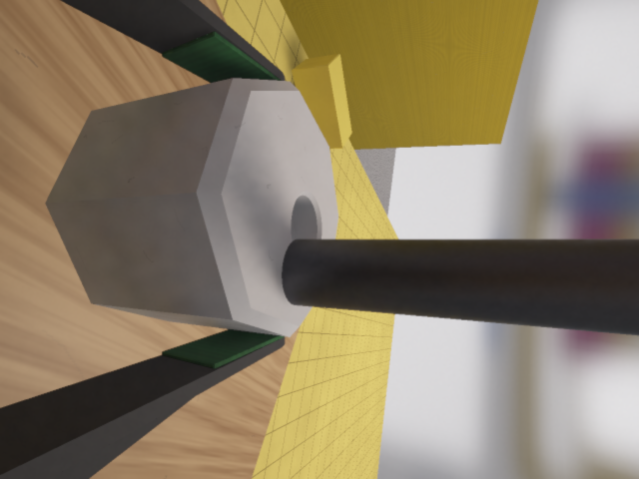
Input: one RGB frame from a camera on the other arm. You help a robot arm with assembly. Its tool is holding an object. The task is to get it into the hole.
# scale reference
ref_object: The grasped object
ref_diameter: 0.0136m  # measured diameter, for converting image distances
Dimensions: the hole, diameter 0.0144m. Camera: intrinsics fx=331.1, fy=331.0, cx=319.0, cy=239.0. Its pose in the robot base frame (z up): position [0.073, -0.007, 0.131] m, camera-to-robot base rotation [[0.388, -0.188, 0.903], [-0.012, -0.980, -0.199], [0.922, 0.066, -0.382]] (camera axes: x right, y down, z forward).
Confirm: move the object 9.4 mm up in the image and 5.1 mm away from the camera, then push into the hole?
Yes. It's already straight, so go ahead.

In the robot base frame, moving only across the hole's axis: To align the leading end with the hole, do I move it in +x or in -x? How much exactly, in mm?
+x, 7.0 mm

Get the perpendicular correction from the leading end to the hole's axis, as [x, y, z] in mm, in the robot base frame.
[7.0, 8.0, -0.6]

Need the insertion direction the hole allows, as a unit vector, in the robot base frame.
[-0.01, -0.07, -1.00]

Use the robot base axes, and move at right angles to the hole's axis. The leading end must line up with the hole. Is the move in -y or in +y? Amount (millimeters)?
+y, 8.0 mm
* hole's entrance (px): (308, 227)
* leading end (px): (297, 271)
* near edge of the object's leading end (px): (281, 273)
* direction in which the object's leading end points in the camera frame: [-0.92, 0.00, 0.39]
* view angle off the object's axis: 64°
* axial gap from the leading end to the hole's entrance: 0.2 mm
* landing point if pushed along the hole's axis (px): (297, 271)
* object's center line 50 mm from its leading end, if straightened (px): (603, 284)
